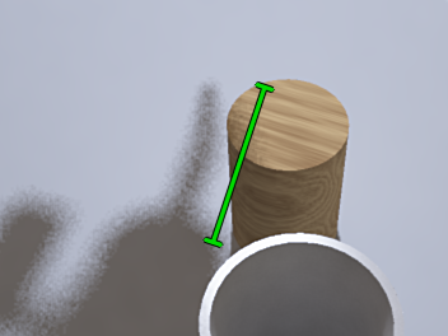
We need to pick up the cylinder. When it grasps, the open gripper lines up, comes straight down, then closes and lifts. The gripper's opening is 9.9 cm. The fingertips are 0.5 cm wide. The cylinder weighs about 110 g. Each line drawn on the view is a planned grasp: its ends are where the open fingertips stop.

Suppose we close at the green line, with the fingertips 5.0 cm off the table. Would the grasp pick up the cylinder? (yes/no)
no
